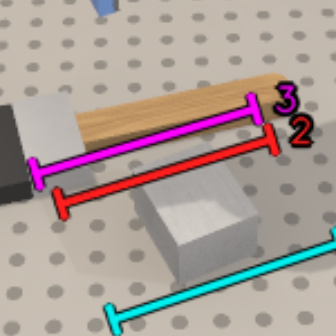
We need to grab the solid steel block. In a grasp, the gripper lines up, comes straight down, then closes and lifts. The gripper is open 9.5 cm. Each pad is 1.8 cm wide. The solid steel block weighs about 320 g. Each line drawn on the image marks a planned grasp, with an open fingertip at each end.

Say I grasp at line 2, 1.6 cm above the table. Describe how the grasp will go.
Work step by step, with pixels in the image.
Open fingertips: (60, 203) and (271, 139)
Way in: clear.
The fingers overlap it by 1.0 cm from their tips.
Width at the pads: 3.5 cm
Once gripped, the pads press on it head-on.
Weight: about 320 g
Center of mass: (194, 211), 1.9 cm horizontally from the middle of where it's gripped
The pads can hold that.
Answer: It's held firmly, and lifts cleanly.
